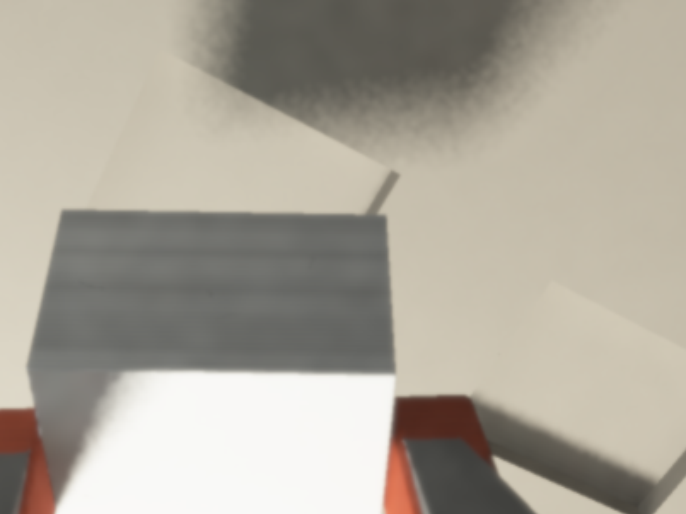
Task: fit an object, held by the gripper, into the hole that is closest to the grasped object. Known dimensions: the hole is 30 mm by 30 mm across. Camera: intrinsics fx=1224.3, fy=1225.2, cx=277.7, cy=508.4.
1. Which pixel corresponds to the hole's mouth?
(222, 230)
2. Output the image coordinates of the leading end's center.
(228, 333)
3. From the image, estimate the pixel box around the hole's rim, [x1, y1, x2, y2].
[50, 49, 400, 382]
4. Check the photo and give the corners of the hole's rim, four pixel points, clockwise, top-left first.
(159, 49), (400, 174), (275, 382), (50, 283)
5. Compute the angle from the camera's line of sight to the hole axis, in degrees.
23 degrees
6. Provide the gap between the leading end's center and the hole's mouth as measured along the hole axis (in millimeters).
25.0 mm
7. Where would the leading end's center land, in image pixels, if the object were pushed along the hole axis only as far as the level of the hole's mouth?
(221, 232)
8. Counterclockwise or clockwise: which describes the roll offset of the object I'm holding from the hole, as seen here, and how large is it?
Counterclockwise, 28°.
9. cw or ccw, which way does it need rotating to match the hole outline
cw
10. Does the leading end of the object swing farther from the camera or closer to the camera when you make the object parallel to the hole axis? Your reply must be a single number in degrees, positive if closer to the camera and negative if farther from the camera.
-14
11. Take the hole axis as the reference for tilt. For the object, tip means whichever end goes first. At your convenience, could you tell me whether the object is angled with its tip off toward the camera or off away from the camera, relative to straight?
Toward
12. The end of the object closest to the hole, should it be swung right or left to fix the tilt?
It should be swung left.
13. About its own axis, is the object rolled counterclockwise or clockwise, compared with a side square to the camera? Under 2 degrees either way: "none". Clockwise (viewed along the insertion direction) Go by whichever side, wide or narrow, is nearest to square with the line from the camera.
Counterclockwise
